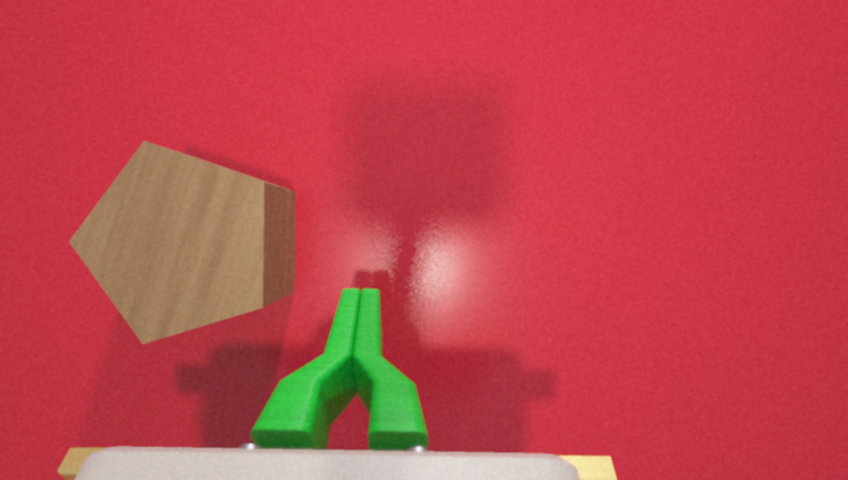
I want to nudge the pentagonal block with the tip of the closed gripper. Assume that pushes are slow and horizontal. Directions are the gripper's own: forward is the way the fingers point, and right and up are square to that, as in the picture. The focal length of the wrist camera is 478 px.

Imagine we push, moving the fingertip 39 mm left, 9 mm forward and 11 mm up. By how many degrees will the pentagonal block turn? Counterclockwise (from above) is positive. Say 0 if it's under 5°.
0

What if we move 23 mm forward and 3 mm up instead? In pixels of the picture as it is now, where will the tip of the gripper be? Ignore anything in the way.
(369, 254)

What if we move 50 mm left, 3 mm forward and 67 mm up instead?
(105, 90)

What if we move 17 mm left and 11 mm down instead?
(312, 334)

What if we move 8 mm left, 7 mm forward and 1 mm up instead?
(338, 290)
